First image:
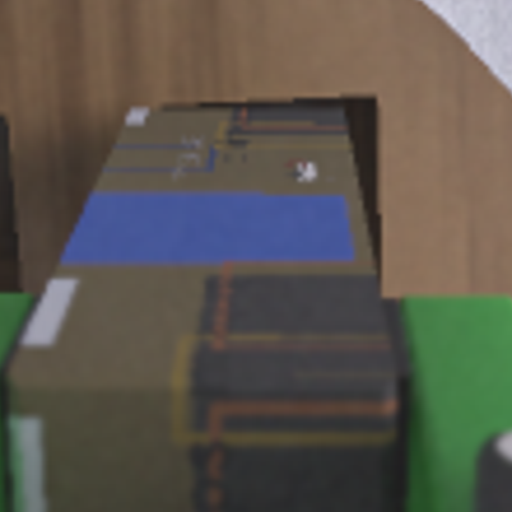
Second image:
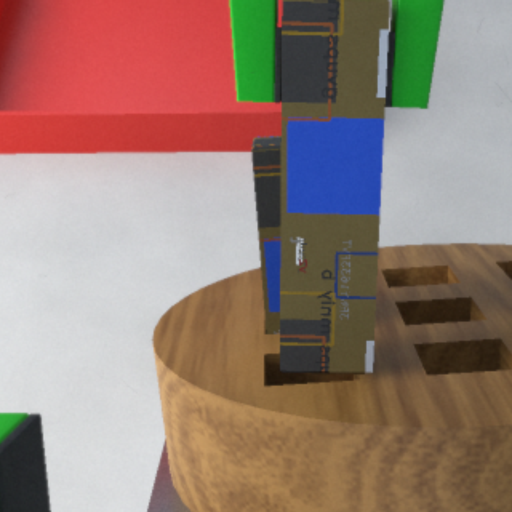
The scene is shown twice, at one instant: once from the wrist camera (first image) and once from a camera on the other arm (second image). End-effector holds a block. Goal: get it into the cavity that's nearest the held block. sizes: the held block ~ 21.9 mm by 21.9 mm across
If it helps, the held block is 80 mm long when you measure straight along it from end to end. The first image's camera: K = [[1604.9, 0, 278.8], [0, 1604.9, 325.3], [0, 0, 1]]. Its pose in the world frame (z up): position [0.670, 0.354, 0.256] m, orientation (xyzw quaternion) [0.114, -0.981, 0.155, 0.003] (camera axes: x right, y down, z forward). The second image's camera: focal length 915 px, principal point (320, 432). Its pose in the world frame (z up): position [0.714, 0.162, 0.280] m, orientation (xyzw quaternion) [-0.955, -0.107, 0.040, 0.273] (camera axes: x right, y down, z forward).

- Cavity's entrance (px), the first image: (274, 207)
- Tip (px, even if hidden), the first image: (238, 211)
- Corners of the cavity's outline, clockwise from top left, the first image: (160, 105), (377, 94), (382, 304), (172, 316)
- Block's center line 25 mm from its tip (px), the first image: (231, 279)
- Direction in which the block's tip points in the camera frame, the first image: [0.00, -0.31, 0.95]
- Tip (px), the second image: (325, 360)
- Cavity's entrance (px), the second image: (310, 366)
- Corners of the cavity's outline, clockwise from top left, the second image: (264, 354), (352, 348), (360, 380), (263, 386)
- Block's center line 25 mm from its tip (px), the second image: (328, 259)
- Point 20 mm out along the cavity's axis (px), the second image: (305, 287)
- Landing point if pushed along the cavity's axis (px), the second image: (325, 365)
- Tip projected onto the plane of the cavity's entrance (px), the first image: (237, 209)
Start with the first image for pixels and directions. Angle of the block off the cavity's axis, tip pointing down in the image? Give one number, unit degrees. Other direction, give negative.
-2
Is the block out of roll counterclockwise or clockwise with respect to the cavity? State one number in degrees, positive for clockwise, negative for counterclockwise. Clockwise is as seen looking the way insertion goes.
2
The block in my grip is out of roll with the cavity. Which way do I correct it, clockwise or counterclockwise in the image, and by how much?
Counterclockwise, by 2°.
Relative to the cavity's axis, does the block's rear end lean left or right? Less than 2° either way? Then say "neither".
Left
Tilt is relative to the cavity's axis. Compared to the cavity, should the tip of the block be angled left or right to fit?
Left.
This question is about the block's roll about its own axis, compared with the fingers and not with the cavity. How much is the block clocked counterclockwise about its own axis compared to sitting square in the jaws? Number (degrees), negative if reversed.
0
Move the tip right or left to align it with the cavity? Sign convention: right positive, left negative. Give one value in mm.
3.9
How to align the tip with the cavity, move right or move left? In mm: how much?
3.9 mm right
